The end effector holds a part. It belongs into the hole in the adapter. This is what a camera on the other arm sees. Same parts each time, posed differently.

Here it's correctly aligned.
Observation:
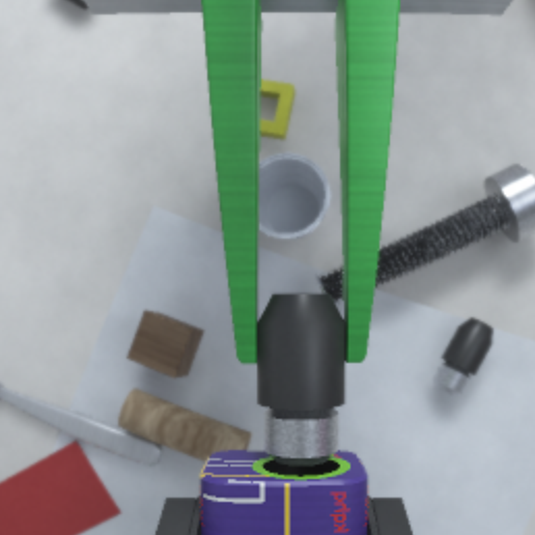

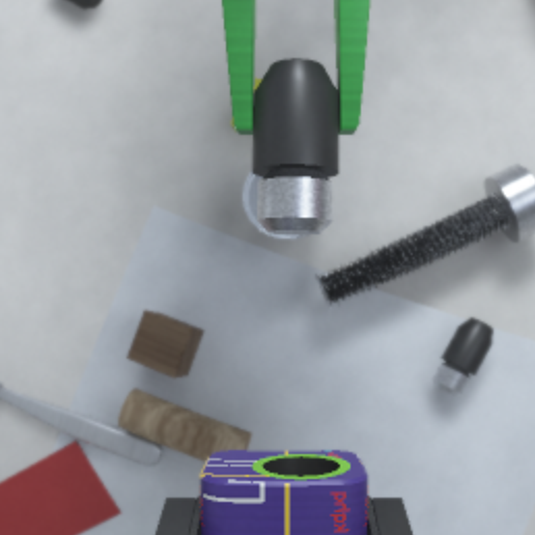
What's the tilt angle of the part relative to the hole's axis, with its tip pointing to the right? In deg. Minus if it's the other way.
-1
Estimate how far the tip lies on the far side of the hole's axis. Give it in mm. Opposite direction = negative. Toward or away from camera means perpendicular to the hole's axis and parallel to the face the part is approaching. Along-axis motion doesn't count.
-4
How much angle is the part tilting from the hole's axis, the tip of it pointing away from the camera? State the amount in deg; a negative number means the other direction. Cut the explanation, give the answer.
-1
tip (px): [294, 232]
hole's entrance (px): [301, 466]
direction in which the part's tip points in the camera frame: [-0.02, 0.96, -0.29]
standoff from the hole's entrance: 55 mm

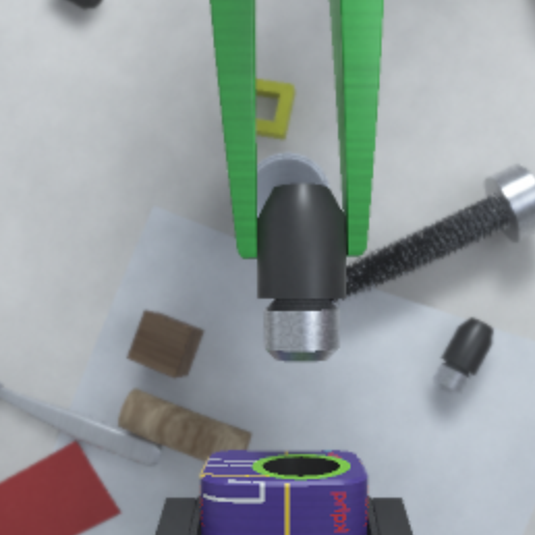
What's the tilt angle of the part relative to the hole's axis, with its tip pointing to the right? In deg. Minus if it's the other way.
0
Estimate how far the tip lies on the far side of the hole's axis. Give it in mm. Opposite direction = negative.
-3
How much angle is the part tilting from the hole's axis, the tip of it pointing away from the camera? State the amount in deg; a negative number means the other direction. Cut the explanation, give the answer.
-1
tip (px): [302, 359]
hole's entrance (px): [301, 466]
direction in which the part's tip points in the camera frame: [0.00, 0.95, -0.30]
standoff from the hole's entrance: 26 mm

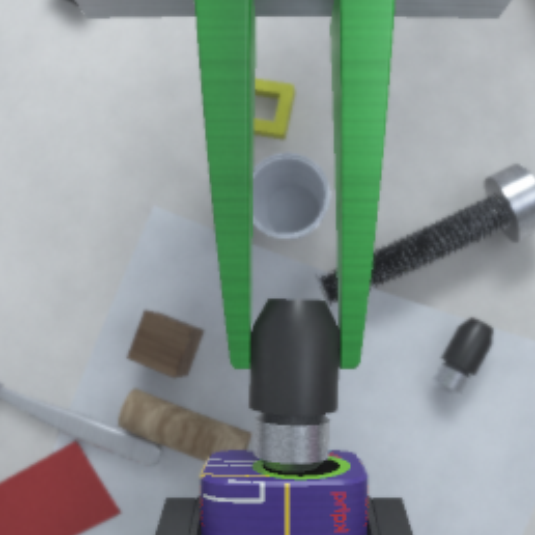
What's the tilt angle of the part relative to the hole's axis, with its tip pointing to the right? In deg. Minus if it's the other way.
-2
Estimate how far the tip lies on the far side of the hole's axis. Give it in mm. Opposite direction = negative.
-1
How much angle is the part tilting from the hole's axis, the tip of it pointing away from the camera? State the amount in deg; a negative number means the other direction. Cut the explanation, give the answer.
-2
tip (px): [290, 465]
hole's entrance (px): [301, 466]
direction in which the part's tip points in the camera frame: [-0.03, 0.95, -0.31]
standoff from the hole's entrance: 0 mm

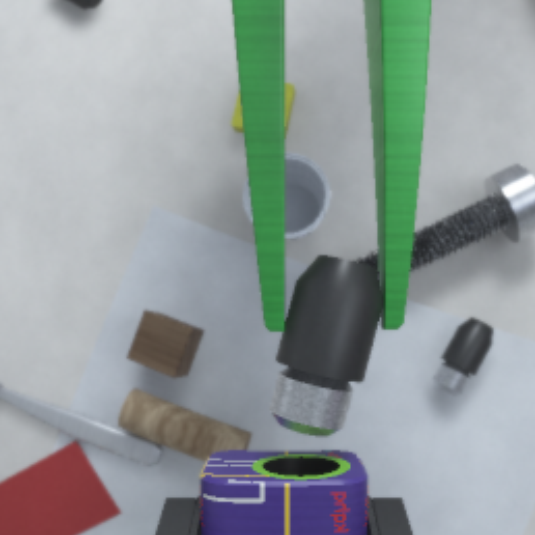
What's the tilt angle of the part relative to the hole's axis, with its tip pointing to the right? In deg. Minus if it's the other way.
-14
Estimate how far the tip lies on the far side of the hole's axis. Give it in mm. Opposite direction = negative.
-4
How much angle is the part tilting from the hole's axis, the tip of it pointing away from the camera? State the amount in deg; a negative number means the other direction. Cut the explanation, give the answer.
-1
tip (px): [303, 428]
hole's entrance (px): [301, 466]
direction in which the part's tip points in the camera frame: [-0.25, 0.93, -0.28]
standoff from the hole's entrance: 10 mm
